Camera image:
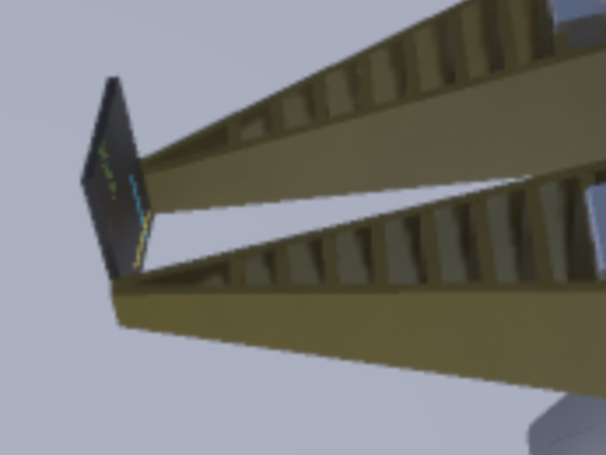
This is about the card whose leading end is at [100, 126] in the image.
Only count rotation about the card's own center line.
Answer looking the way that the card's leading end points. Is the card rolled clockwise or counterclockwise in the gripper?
counterclockwise
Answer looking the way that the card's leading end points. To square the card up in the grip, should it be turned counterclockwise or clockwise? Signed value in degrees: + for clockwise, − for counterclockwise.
9
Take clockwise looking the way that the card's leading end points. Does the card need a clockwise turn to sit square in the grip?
yes
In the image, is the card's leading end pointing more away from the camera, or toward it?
toward
